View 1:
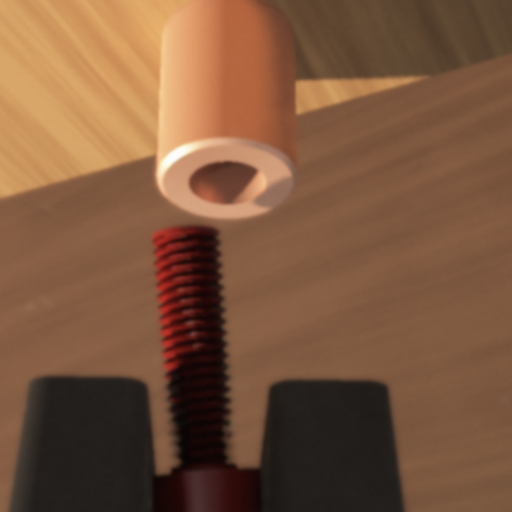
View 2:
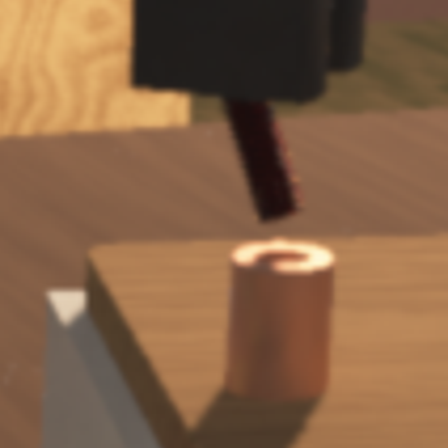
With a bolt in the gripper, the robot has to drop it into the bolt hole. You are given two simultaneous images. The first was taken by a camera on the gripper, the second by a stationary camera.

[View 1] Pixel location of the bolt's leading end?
x=186, y=232
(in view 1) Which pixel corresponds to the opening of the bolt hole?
x=227, y=183
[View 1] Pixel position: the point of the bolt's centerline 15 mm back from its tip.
x=199, y=408
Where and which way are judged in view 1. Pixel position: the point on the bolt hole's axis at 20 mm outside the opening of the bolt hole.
x=225, y=398
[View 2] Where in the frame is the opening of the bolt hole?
x=283, y=256
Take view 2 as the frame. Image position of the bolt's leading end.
x=281, y=214
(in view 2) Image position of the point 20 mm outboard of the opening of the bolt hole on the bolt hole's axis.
x=292, y=85
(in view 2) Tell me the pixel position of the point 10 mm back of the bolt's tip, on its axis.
x=256, y=133
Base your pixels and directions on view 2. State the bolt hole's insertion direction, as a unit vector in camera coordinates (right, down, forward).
[-0.07, 0.99, 0.10]
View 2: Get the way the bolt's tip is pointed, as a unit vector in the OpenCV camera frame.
[0.27, 0.95, 0.15]
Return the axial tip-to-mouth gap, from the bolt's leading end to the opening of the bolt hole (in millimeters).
4
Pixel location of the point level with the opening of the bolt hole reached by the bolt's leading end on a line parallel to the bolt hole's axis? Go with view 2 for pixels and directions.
x=279, y=248
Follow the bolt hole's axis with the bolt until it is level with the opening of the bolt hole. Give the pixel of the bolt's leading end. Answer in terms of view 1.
x=187, y=191
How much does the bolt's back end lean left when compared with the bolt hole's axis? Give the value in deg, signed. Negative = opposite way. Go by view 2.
20
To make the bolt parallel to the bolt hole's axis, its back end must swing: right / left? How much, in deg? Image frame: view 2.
20° right
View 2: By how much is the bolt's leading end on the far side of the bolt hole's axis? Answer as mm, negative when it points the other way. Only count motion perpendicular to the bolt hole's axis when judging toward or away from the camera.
4
